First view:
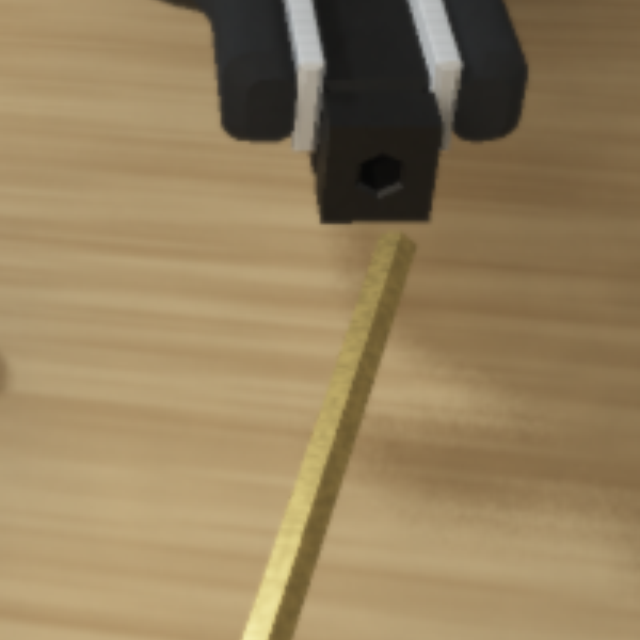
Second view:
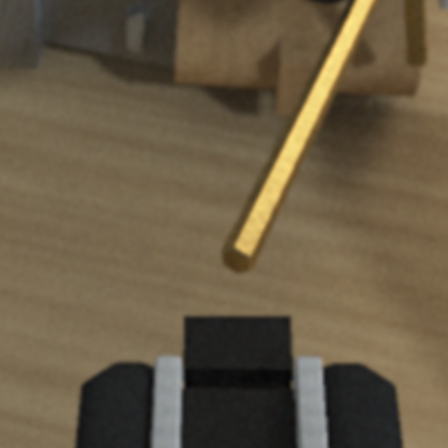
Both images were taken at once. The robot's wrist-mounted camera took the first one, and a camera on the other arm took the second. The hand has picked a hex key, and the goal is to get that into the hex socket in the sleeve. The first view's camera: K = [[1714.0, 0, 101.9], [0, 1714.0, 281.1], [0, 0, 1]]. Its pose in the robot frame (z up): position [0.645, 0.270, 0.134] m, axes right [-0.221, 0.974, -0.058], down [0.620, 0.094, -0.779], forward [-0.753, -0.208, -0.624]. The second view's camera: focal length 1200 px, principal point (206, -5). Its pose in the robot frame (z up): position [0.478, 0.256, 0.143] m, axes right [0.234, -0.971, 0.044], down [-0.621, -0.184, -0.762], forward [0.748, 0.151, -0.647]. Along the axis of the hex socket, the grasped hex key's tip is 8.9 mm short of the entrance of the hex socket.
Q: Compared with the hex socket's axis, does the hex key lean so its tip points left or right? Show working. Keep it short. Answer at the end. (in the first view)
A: Tip at (396, 244)
30 mm back along its center line: (289, 570)
If it were straight, that would be at (464, 551)
The difference has a component of 177.1 px left
At about 16.4 px/mm, that's 177.1 / 16.4 = 10.8 mm
Its rear end leans asin(10.8 / 30) = 21° that way, so its tip points right
Answer: right
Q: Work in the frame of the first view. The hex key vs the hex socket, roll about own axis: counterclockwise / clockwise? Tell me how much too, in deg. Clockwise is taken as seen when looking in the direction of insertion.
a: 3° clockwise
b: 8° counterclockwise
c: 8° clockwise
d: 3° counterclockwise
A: c
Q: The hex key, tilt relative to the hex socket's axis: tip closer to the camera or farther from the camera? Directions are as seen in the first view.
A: closer
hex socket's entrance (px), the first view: (380, 175)
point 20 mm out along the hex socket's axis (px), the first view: (418, 345)
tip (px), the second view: (235, 262)
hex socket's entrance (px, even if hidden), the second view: (237, 348)
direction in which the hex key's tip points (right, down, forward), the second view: [-0.35, 0.49, -0.80]
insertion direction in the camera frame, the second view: [-0.01, 0.64, -0.77]
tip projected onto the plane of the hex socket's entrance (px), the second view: (236, 348)
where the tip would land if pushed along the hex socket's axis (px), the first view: (381, 174)
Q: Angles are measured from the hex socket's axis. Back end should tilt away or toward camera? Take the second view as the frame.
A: toward
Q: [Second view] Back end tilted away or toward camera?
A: away
